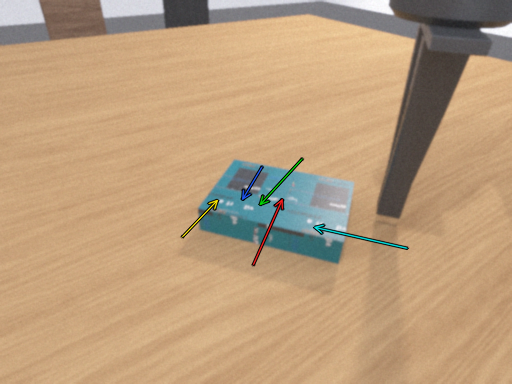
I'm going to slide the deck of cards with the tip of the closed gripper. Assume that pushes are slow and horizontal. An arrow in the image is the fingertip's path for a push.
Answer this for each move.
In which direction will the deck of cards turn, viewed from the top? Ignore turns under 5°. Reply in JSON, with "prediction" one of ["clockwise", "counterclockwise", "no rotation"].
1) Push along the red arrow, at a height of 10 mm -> {"prediction": "no rotation"}
